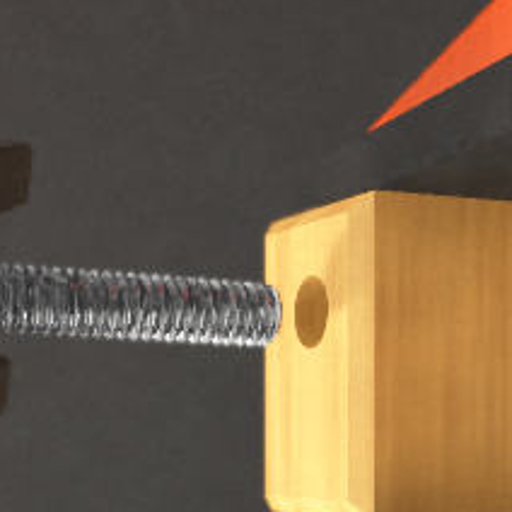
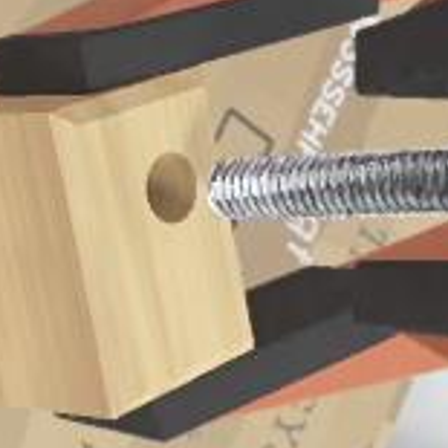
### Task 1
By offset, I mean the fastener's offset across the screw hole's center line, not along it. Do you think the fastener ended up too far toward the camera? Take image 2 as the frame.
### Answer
No

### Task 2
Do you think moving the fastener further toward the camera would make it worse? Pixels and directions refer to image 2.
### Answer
No

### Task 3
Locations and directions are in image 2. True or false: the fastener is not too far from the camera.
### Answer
False
